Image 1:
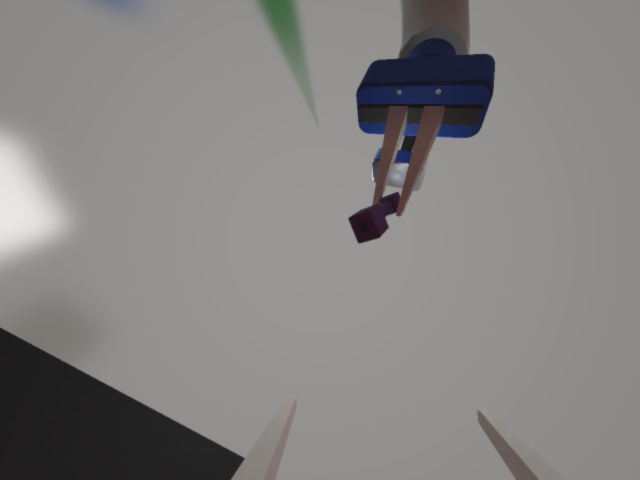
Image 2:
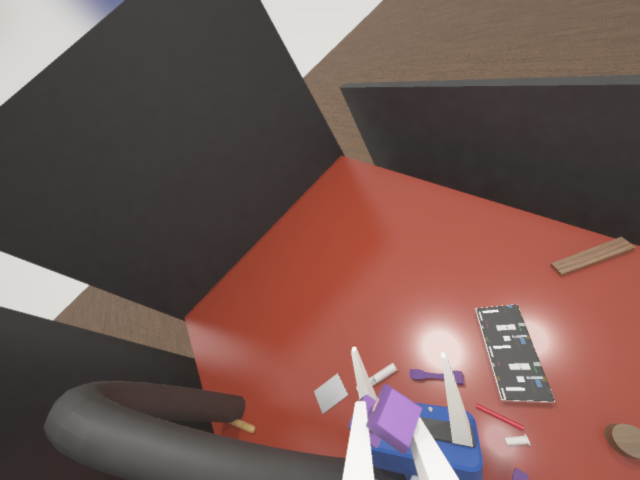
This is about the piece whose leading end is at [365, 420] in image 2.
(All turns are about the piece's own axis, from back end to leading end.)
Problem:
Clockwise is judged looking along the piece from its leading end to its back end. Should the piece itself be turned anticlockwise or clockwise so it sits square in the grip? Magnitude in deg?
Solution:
Clockwise, 29 degrees
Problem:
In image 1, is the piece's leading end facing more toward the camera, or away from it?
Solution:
Toward
